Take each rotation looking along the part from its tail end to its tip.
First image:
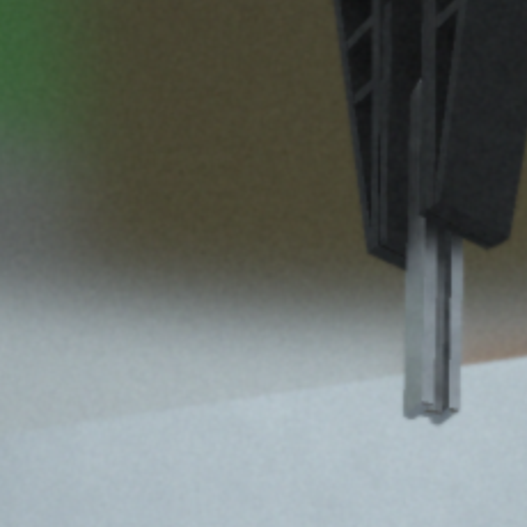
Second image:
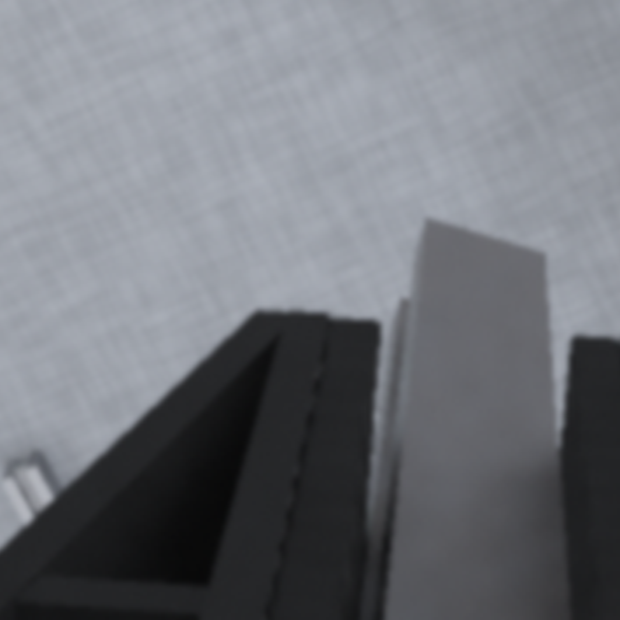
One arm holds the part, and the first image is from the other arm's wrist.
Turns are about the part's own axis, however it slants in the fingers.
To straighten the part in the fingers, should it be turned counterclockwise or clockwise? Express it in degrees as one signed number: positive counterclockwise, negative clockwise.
13
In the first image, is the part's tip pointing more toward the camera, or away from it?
Toward
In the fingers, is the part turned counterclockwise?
No
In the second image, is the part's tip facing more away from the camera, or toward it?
Away
